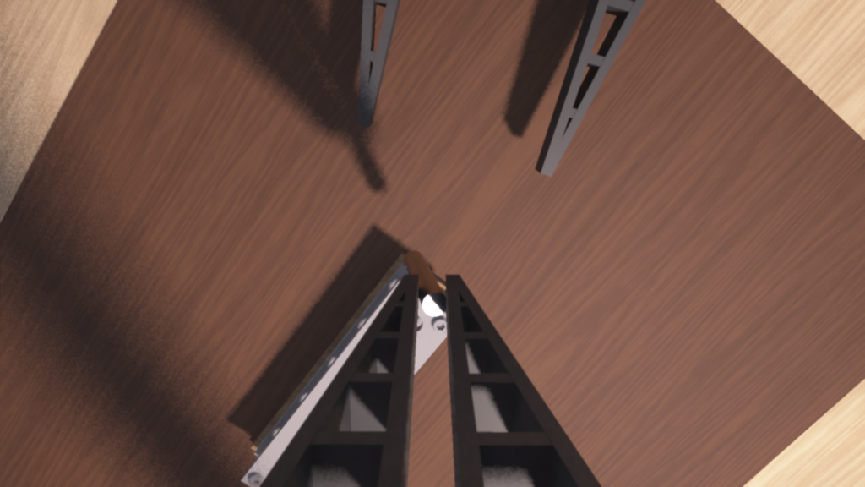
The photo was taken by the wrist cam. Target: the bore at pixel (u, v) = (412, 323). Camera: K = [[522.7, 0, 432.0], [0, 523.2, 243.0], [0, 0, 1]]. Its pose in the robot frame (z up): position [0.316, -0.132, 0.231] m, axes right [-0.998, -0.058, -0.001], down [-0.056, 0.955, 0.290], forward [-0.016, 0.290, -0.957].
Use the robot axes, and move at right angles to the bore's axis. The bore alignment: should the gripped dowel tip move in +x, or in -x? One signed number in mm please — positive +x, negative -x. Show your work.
Move right ≈ 2.1 mm, along [-1.00, 0.04, 0.00]
Move away from the camera ≈ 31.4 mm, along [0.04, 1.00, 0.00]
x: 2.1 × -1.0 + 31.4 × 0.04 = -0.8 mm
Final answer: -0.8
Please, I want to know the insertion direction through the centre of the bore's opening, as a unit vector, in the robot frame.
[0.00, 0.00, -1.00]
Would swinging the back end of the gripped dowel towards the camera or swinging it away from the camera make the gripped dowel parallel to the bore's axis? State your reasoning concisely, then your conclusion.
Tip at [413, 260]
30 mm back along its center line: [427, 287]
If it were straight, that would be at [410, 288]
The difference has a component of 2.3 px towards the camera
At about 2.76 px/mm, that's 2.3 / 2.76 = 0.8 mm
Its back end leans asin(0.8 / 30) = 2° that way, so its tip points away from the camera
Final answer: away
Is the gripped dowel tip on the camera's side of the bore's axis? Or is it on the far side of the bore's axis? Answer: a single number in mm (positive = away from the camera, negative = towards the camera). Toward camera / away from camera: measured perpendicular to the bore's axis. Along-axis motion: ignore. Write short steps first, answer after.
Tip at [413, 260], bore at [412, 323]
Gap along the axis ≈ 8.9 mm
Pushed straight in, it lands at [414, 253]
Its miss has a component of 70.1 px towards the camera
Scale that way ≈ 2.23 px/mm
Offset = 70.1 / 2.23 = 31.4 mm
Final answer: -31.4
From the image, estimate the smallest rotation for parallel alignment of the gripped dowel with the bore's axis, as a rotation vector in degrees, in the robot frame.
[-1, 11, 0]
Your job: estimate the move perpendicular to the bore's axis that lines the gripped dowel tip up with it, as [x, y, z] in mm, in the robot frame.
[-0.9, 31.5, 0.0]
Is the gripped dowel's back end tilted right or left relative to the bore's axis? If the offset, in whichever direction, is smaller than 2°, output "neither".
right
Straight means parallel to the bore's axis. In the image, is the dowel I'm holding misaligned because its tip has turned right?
No
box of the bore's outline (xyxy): [402, 314, 422, 332]
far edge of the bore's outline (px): [412, 332]
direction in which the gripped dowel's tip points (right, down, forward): [-0.19, -0.28, 0.94]
